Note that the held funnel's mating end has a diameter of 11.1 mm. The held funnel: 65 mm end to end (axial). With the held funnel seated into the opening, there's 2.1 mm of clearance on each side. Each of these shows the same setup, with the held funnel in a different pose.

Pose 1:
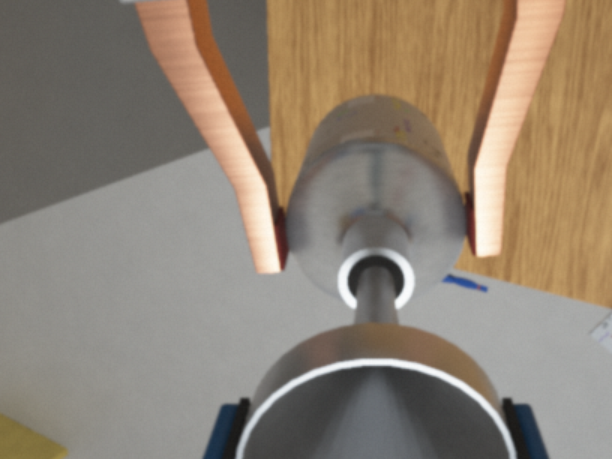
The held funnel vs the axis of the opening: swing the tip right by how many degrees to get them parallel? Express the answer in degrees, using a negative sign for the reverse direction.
0

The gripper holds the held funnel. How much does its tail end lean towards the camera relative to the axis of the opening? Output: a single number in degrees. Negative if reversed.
0
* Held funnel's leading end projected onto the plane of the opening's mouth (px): [376, 281]
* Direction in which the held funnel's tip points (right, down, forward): [0.00, -0.33, 0.94]
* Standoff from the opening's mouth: 0.2 mm

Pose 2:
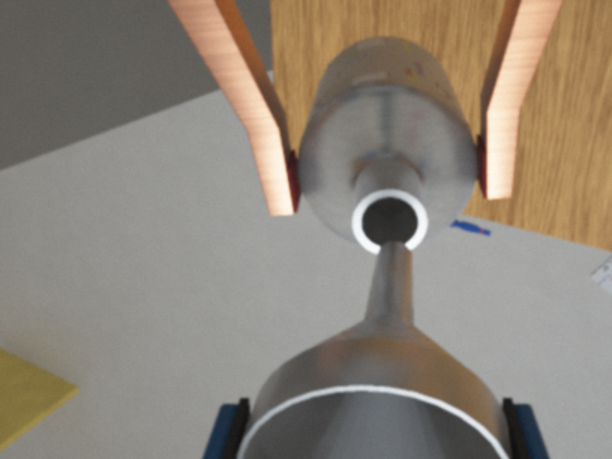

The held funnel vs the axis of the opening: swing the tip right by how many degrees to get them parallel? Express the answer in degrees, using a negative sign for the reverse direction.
-5

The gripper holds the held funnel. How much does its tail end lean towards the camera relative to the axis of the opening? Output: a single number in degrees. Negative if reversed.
-3
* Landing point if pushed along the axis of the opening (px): [393, 239]
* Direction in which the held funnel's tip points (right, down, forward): [0.08, -0.47, 0.88]
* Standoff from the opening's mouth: 8.3 mm

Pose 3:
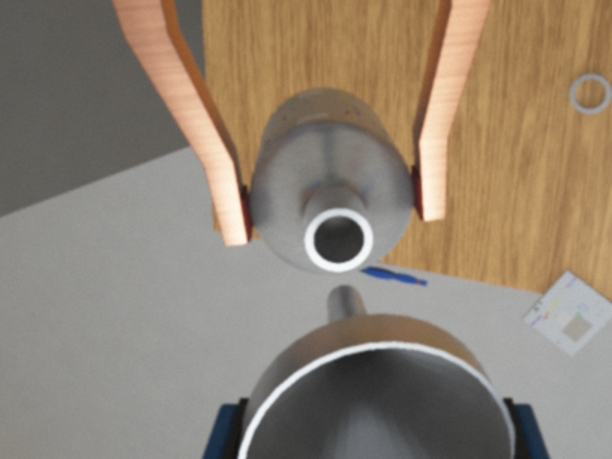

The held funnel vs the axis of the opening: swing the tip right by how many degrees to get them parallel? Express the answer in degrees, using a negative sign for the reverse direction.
2

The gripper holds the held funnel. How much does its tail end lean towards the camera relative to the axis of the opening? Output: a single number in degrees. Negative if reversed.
4
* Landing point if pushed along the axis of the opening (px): [338, 264]
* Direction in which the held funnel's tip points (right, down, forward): [-0.14, -0.23, 0.96]
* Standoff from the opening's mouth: 22.5 mm

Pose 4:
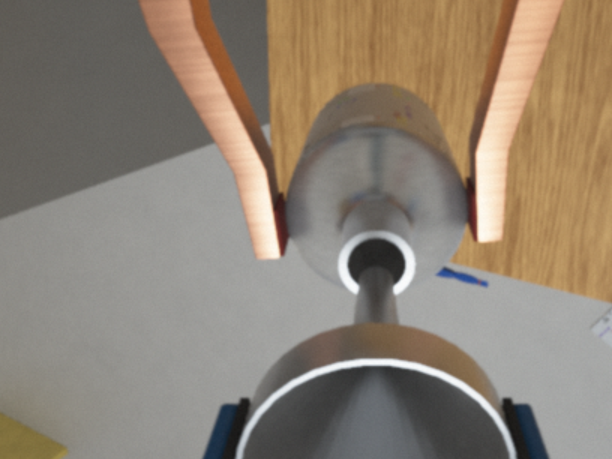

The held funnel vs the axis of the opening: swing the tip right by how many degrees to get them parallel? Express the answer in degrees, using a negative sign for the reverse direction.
0

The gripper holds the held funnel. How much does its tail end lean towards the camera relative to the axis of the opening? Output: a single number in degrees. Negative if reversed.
0
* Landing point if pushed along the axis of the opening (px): [376, 281]
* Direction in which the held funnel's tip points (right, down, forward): [0.00, -0.33, 0.94]
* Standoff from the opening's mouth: 0.2 mm

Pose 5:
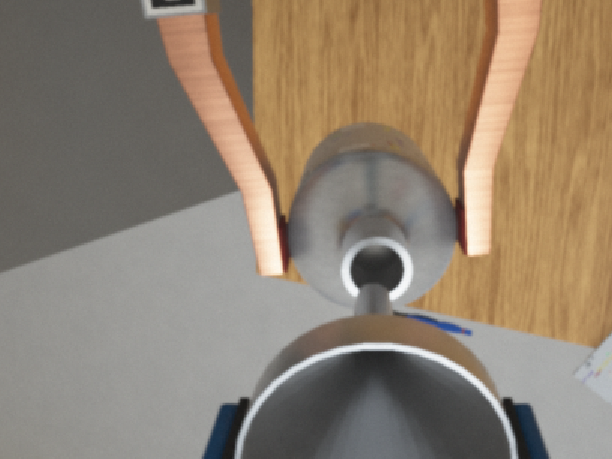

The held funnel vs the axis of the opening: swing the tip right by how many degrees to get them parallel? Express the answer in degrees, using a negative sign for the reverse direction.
-2

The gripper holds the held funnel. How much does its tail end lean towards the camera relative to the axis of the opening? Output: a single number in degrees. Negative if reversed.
-1
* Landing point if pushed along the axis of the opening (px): [371, 282]
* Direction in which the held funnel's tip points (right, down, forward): [-0.01, -0.24, 0.97]
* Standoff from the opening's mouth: 11.8 mm

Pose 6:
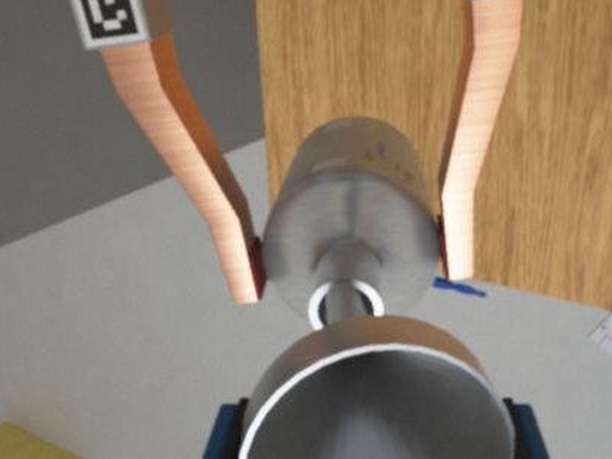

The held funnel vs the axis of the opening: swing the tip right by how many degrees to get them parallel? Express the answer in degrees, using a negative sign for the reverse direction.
8

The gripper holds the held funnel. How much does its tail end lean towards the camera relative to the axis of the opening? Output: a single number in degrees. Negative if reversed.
6
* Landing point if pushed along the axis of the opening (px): [342, 296]
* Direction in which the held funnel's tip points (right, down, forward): [-0.14, -0.25, 0.96]
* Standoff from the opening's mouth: 0.9 mm

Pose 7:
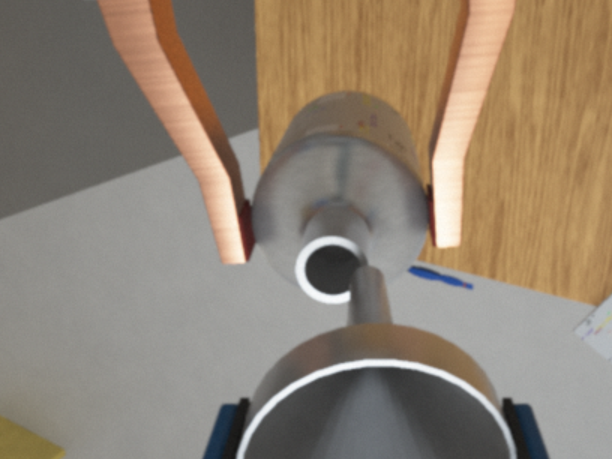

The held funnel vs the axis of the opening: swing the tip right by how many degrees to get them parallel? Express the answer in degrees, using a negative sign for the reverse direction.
2

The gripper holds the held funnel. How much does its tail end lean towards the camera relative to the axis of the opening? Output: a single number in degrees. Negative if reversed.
0
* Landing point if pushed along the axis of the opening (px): [367, 272]
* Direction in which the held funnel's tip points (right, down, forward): [-0.04, -0.34, 0.94]
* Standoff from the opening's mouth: 4.9 mm

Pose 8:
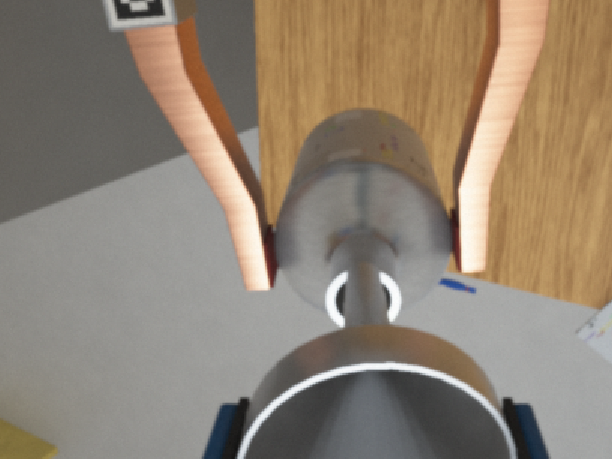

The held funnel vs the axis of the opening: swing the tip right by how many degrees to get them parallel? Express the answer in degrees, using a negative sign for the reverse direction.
2

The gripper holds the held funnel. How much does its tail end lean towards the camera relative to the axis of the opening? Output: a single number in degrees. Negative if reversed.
-1
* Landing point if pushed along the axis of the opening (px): [363, 273]
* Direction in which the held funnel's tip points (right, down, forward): [-0.05, -0.36, 0.93]
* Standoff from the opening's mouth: 2.3 mm
